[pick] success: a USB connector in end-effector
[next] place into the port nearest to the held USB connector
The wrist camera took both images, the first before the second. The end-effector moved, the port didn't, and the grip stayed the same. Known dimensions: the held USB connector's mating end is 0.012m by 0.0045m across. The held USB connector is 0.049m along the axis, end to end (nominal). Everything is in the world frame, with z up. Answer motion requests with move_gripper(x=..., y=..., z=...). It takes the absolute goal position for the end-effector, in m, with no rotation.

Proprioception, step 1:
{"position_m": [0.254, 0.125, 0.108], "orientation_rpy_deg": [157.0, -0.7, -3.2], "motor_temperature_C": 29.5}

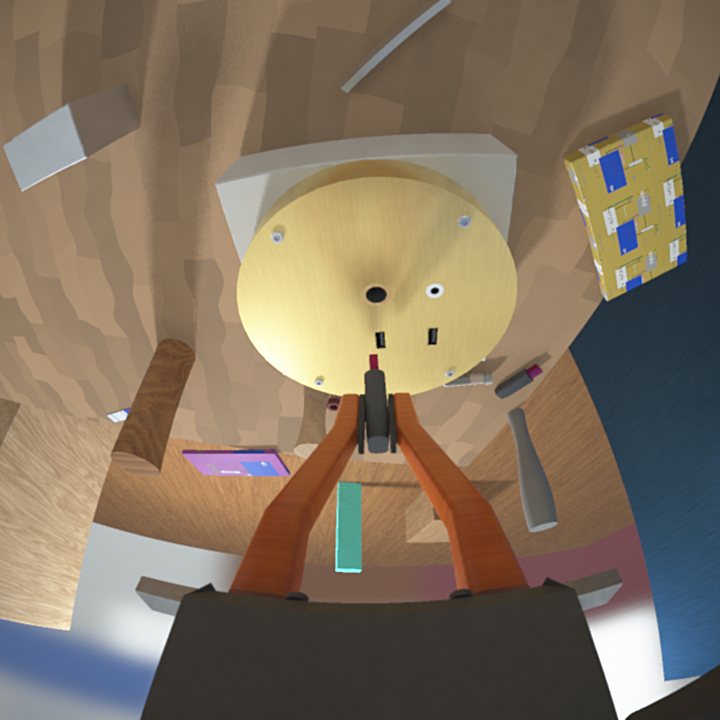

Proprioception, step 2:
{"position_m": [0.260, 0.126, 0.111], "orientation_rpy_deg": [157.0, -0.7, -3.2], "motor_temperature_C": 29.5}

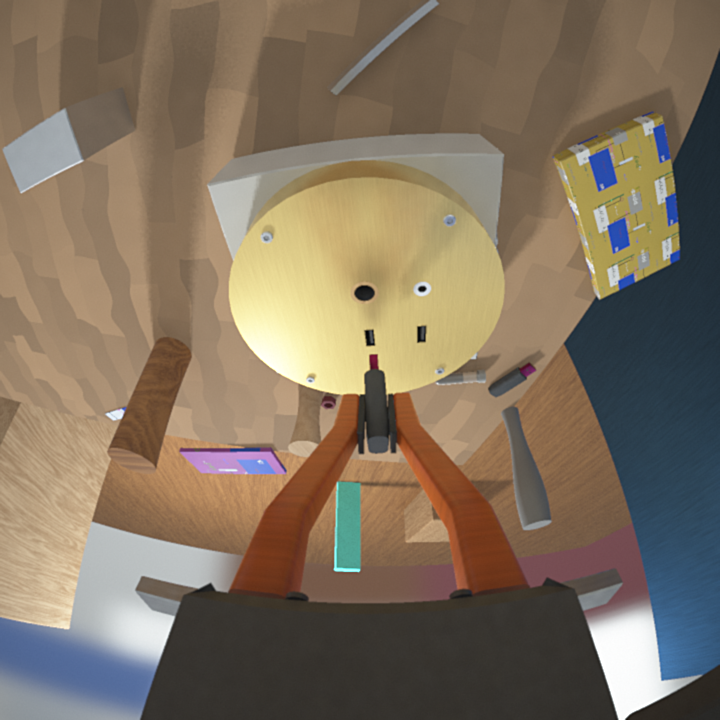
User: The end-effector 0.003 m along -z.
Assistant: move_gripper(x=0.260, y=0.126, z=0.108)
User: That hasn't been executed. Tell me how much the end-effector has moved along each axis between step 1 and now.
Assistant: [0.006, 0.001, 0.003]
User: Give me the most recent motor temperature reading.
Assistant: 29.5 C
